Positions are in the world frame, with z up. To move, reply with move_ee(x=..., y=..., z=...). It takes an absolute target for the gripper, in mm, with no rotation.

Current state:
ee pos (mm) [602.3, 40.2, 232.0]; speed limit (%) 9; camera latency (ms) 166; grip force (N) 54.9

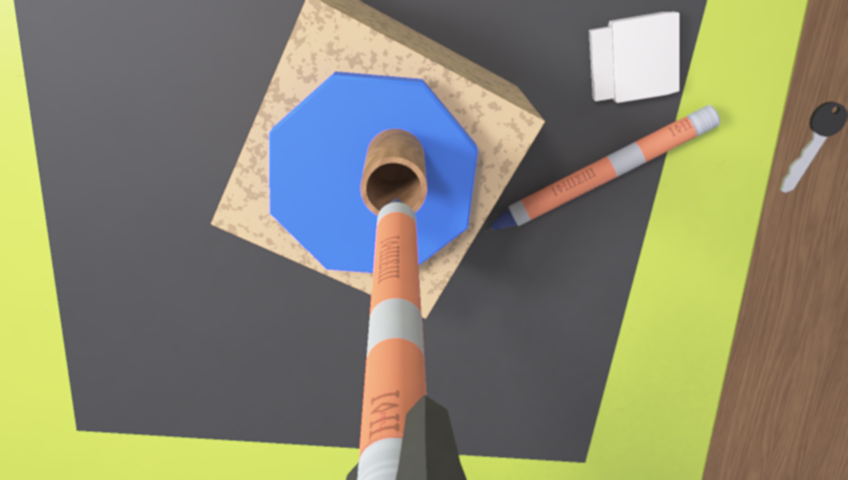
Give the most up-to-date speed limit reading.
9%
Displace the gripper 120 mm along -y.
move_ee(x=602.3, y=-79.8, z=232.0)
